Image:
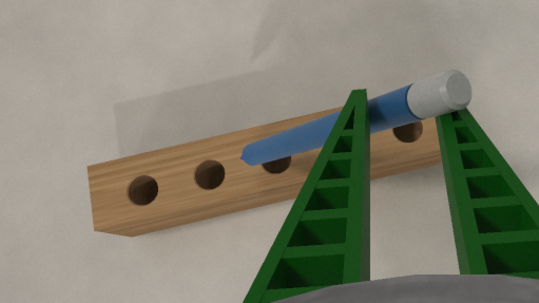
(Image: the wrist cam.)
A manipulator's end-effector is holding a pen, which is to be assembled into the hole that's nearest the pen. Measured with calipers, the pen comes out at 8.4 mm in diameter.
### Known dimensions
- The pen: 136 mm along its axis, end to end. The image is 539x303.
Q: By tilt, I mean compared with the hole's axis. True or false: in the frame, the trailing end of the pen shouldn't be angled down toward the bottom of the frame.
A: True
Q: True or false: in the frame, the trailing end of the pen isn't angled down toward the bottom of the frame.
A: False
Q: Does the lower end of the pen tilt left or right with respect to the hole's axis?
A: left
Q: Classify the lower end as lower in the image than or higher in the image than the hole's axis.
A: lower
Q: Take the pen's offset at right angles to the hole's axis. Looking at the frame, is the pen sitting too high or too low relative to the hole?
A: Too low
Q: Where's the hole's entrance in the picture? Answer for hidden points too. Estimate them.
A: (276, 158)
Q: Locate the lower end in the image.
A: (241, 158)
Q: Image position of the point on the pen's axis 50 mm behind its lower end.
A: (291, 142)
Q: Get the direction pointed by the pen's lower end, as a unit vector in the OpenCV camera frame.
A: [-0.51, 0.16, 0.85]
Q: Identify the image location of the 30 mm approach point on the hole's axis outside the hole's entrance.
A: (260, 143)
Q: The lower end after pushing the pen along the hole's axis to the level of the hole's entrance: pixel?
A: (254, 167)
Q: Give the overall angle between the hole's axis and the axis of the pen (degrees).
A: 33°
